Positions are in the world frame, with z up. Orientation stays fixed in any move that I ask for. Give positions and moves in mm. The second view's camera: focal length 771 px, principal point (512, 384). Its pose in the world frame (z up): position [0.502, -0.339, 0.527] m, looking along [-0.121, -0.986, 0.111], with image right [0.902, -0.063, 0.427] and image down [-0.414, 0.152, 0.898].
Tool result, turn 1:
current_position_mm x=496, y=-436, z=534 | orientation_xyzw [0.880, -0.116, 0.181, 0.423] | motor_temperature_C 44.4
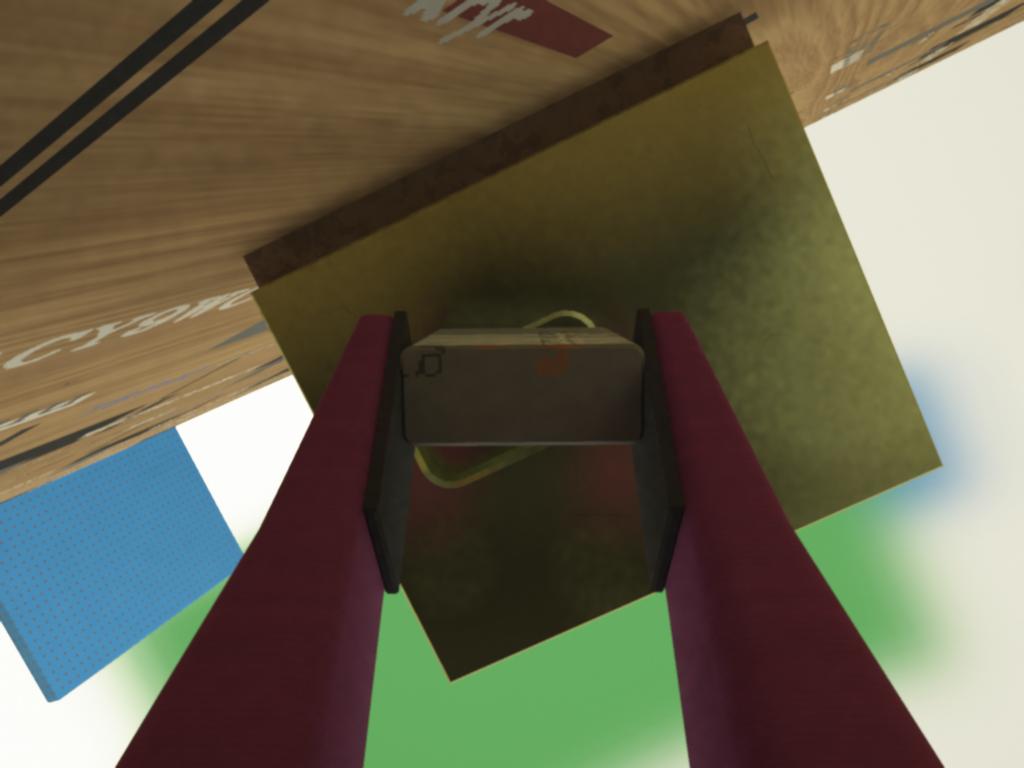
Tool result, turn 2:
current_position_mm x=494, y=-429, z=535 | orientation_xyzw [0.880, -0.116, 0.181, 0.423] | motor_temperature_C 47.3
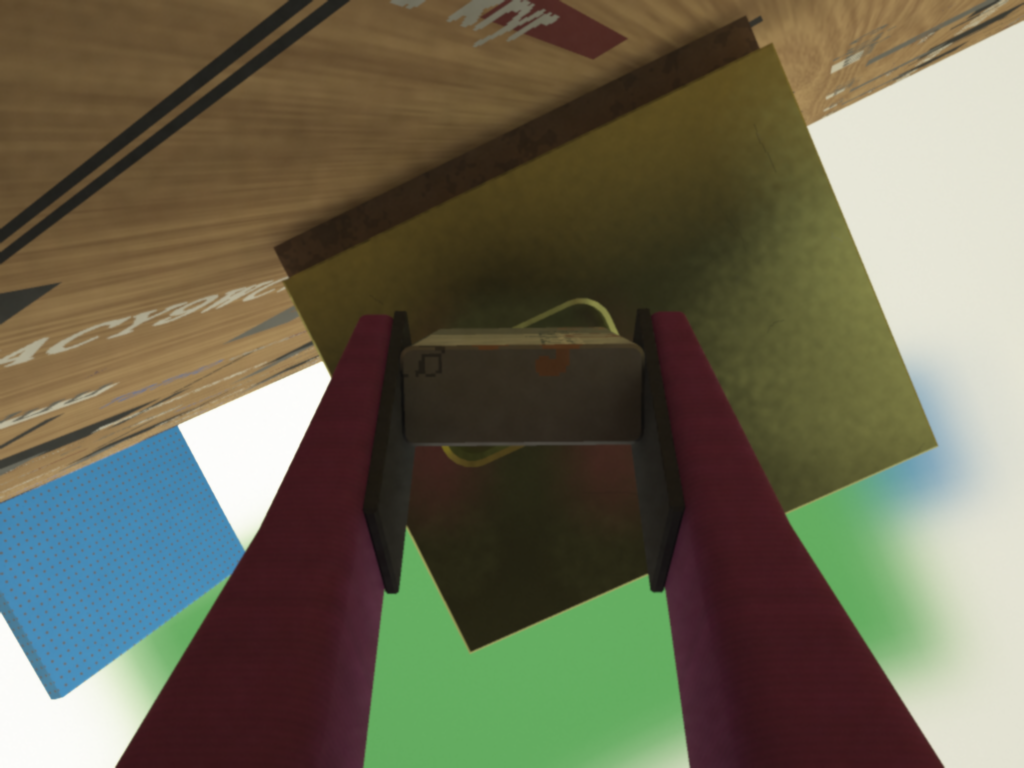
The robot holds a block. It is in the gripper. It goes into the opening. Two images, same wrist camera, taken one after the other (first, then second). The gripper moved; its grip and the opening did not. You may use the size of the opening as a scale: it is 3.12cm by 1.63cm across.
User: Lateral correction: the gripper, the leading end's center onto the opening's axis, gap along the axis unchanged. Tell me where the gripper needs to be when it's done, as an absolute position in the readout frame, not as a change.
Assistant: x=493, y=-429, z=539

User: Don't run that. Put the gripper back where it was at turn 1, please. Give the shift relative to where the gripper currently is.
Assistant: x=2, y=-7, z=-1
